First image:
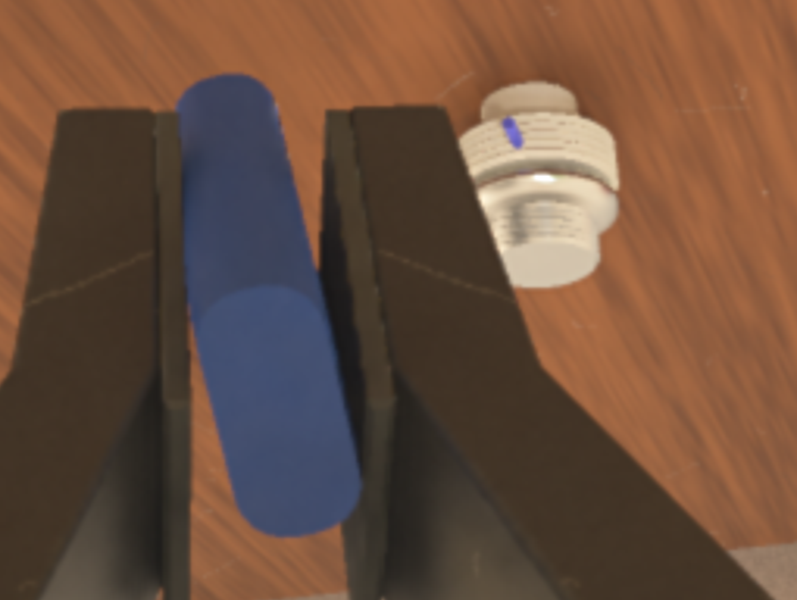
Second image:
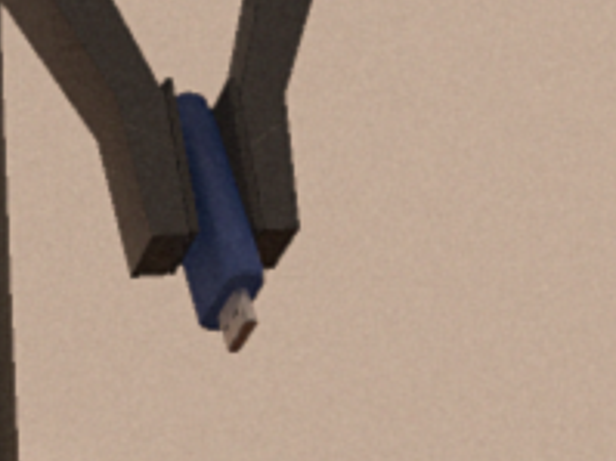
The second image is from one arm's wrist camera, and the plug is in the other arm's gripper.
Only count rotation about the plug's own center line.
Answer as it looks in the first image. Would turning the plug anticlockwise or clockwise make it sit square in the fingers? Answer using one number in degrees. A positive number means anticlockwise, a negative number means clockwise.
-13

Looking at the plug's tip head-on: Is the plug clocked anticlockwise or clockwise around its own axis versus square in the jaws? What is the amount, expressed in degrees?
13 deg clockwise

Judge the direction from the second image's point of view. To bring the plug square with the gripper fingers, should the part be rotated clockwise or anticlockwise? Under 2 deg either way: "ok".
anticlockwise

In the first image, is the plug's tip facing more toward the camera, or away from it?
away
